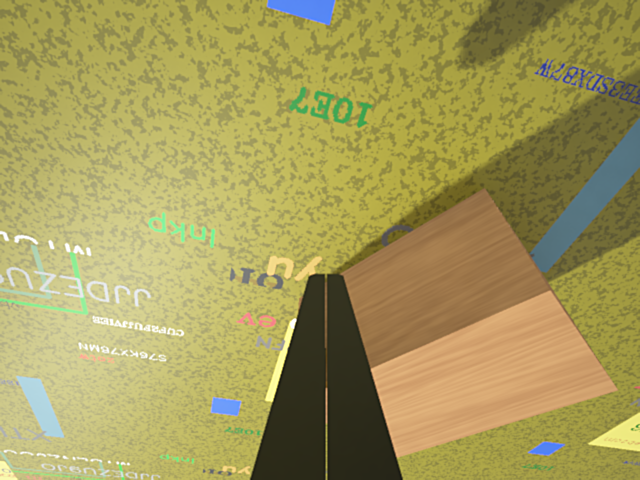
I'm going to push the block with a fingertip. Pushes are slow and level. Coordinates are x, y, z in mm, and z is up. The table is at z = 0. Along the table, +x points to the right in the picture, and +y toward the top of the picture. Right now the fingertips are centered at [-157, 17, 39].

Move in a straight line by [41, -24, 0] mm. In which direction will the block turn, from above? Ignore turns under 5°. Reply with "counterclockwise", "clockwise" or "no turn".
clockwise

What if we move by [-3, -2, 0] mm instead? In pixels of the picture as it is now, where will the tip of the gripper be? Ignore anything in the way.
[313, 287]

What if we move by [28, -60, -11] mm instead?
[401, 375]

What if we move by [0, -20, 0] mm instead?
[325, 333]

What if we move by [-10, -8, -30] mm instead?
[295, 232]

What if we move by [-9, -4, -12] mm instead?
[292, 260]

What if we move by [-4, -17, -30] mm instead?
[313, 254]

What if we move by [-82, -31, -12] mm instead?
[70, 322]
